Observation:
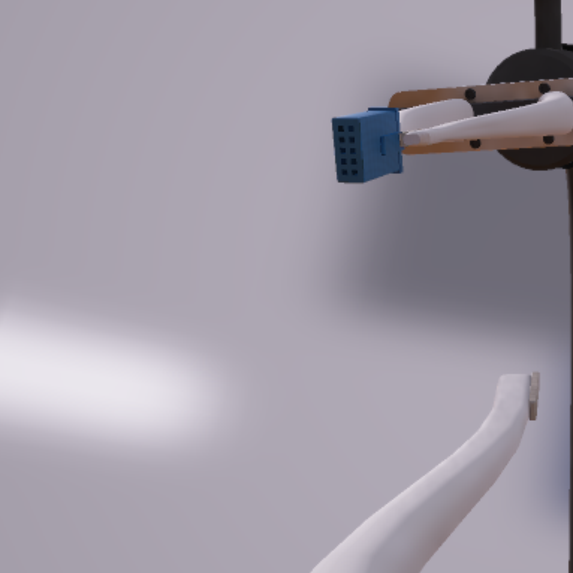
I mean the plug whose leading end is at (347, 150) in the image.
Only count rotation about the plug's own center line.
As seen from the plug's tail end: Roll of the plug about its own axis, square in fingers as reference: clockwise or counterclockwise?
Counterclockwise

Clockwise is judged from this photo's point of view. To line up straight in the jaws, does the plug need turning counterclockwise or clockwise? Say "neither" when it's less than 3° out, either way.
Counterclockwise

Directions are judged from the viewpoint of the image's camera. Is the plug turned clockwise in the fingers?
Yes
